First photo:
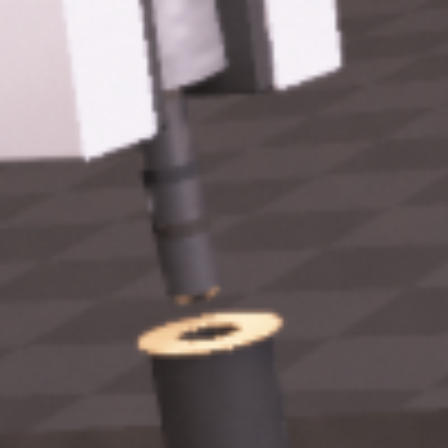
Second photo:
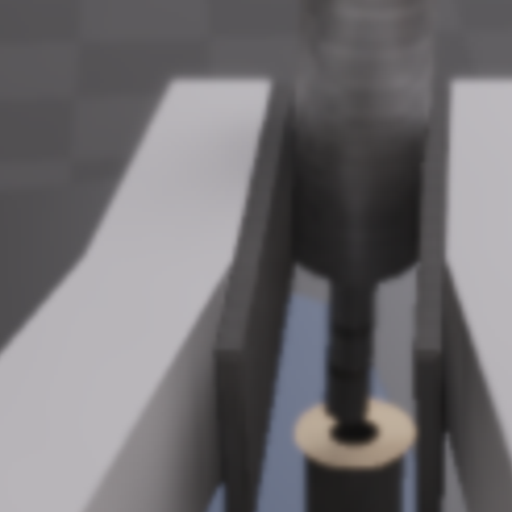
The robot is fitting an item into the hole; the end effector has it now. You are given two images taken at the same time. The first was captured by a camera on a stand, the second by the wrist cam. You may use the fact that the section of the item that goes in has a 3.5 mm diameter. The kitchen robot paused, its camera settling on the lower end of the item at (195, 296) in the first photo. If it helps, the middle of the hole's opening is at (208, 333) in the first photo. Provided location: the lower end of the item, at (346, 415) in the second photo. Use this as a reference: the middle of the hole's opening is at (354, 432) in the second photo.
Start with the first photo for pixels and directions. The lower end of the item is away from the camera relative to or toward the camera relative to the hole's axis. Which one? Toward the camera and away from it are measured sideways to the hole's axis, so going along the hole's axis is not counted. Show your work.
The first photo: tip at (195, 296), hole at (208, 333)
The second photo: tip at (346, 415), hole at (354, 432)
Let g be the gap along the axis, d the offset away from the first photo's camera, and s the offset to the right in the first photo
s ≈ -0.5 mm
In the first photo it looks 2.4 mm out along the axis: 0.97 g + 0.24 d = 2.4
In the second photo it looks -0.6 mm across the axis (right is positive): -0.82 d - 0.57 s = -0.6
Solving: g = 2.2 mm, d = 1.1 mm
Answer: Away
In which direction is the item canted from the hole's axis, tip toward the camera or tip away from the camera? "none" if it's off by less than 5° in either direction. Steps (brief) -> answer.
If it were straight, the item would be seen about 77° from end-on
It's seen about 76° from end-on
Its top leans 77 - 76 = 1° toward the camera, so its tip points away from the camera
Answer: none
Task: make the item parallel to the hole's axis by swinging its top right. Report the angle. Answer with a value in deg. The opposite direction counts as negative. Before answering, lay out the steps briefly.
Tip at (195, 296)
10 mm back along its center line: (164, 141)
If it were straight, that would be at (170, 139)
The difference has a component of 6.2 px left
At about 16.54 px/mm, that's 6.2 / 16.54 = 0.4 mm
Its top leans asin(0.4 / 10) = 2° that way, so its tip points right
Answer: 2
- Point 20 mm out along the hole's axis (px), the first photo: (158, 16)
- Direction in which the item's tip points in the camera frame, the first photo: [0.23, 0.94, 0.27]
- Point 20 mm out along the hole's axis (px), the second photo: (356, 194)
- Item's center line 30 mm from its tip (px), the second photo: (366, 45)
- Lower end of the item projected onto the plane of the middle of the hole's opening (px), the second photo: (346, 440)
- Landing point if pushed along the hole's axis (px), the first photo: (200, 330)
